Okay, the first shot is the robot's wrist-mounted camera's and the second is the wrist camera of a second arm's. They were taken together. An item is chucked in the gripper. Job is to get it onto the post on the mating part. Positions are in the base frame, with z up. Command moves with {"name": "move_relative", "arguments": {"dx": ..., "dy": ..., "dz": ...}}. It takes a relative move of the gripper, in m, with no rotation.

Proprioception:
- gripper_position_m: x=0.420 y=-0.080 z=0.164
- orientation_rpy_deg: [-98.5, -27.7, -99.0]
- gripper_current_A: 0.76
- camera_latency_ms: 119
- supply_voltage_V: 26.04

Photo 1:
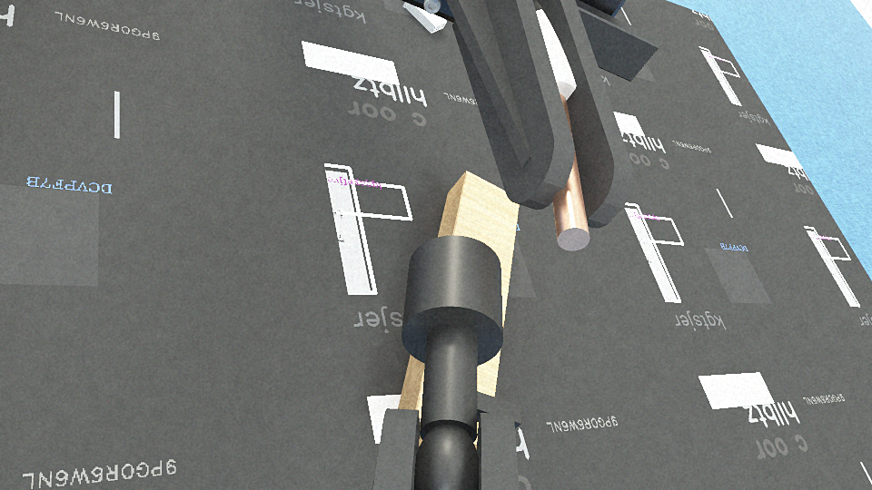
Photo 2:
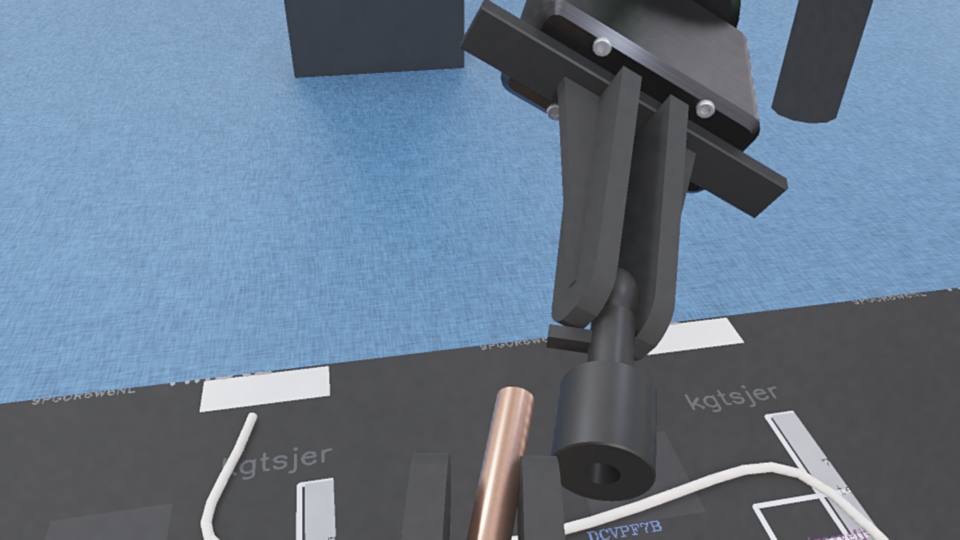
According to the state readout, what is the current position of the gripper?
x=0.420 y=-0.080 z=0.164
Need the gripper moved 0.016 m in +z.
{"name": "move_relative", "arguments": {"dx": 0.000, "dy": 0.000, "dz": 0.016}}
